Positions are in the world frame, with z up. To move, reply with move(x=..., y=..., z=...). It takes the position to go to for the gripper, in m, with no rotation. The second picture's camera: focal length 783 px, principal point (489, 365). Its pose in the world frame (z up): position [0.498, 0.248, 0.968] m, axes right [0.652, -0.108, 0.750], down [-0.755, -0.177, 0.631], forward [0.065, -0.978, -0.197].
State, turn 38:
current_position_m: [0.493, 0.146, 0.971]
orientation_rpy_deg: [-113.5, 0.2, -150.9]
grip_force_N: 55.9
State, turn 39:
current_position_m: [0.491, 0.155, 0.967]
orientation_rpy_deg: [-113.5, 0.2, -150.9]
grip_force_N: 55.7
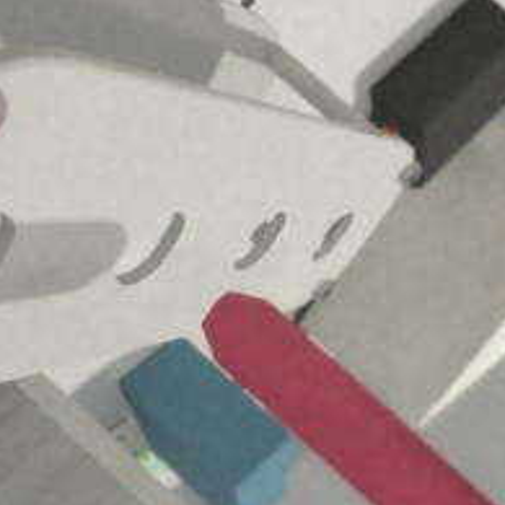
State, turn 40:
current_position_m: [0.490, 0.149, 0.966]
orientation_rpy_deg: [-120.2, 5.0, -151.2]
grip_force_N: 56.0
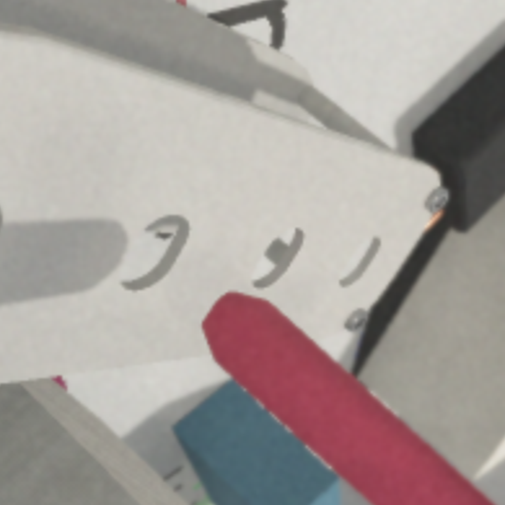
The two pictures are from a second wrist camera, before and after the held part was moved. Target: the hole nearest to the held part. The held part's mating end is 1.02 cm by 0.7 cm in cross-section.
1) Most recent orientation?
[-120.2, 5.0, -151.2]
